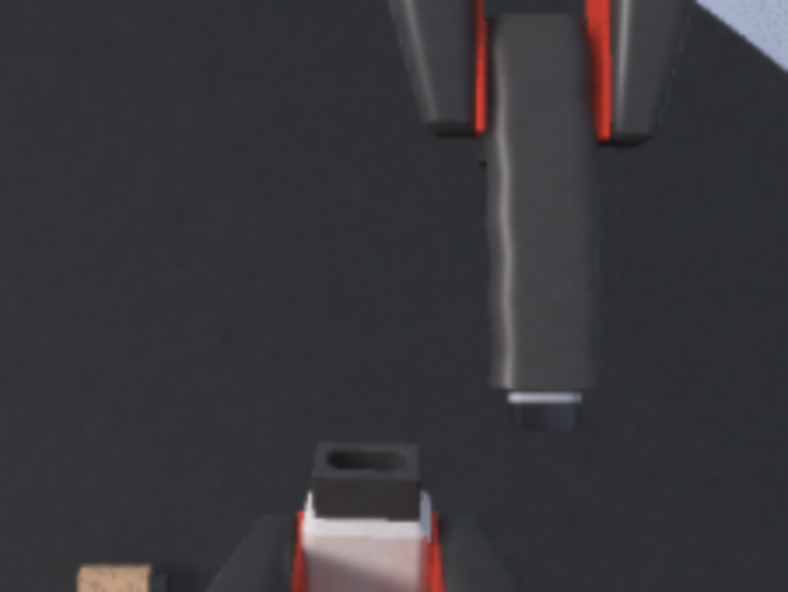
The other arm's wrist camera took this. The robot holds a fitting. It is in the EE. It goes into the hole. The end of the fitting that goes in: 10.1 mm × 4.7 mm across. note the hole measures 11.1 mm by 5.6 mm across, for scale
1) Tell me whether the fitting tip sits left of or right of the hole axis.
right
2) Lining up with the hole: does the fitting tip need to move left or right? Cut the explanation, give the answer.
left
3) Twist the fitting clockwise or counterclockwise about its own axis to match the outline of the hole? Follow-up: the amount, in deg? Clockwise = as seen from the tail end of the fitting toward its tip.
counterclockwise, 4°
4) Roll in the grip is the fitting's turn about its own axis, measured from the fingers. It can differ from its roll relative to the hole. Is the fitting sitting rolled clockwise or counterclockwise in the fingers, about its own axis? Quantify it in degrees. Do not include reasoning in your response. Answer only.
clockwise, 4°
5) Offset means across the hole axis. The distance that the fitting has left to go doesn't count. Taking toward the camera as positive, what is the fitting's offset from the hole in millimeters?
-4.9 mm
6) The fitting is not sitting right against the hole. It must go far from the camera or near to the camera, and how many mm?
Near to the camera, by 4.9 mm.
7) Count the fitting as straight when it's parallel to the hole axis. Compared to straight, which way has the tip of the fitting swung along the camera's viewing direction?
Toward the camera
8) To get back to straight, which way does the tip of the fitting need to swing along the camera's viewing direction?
Away from the camera
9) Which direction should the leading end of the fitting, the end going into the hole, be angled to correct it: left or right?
left
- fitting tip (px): (545, 428)
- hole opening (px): (367, 458)
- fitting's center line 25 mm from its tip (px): (543, 250)
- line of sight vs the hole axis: 60°
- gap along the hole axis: 4.0 mm
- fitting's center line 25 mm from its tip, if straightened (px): (563, 256)
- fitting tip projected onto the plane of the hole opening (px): (542, 453)
